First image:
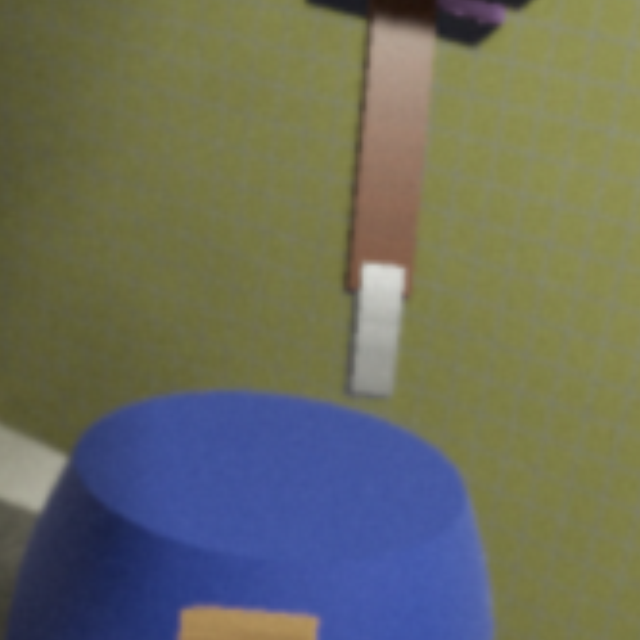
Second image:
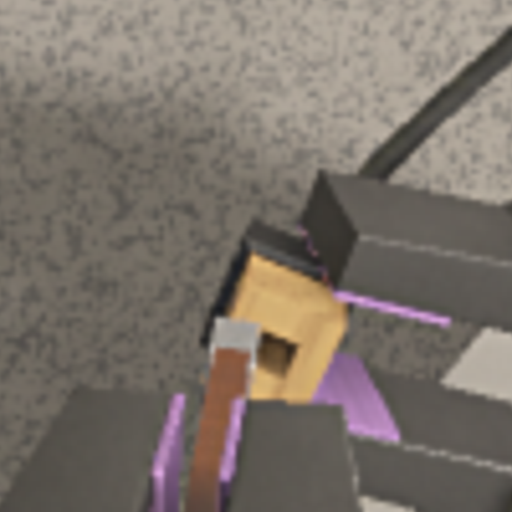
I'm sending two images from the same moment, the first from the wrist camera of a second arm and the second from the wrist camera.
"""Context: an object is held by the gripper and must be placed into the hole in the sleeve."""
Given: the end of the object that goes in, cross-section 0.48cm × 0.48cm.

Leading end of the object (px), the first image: (367, 395)
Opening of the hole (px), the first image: (253, 613)
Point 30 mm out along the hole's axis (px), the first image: (277, 349)
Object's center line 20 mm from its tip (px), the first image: (382, 226)
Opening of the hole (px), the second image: (273, 354)
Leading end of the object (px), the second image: (235, 339)
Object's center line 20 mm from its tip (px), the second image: (223, 413)
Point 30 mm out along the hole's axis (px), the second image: (255, 455)
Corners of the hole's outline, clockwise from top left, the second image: (262, 329), (300, 345), (283, 379), (246, 364)
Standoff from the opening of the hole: 26.5 mm
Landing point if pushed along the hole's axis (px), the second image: (254, 262)
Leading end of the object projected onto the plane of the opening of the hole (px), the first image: (347, 619)
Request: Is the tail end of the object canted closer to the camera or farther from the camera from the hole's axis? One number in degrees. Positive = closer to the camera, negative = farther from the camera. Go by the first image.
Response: 1
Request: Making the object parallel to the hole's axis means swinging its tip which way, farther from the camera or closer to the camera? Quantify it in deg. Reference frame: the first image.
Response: 1 deg closer
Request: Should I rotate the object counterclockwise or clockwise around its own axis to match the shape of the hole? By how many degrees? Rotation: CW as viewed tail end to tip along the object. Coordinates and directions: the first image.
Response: Can't tell exactly from this view: somewhere between 33 deg clockwise and 1 deg clockwise. I'd look again from closer, or from another side.
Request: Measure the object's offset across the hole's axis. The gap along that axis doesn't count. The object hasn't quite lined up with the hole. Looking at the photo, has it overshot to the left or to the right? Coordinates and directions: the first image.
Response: It has overshot to the right.
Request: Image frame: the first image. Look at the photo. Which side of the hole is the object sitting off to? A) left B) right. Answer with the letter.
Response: B
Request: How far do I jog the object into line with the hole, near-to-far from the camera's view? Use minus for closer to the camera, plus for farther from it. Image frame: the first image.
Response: -6.1 mm
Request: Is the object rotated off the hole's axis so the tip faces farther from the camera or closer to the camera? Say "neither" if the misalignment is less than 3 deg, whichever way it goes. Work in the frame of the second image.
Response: neither
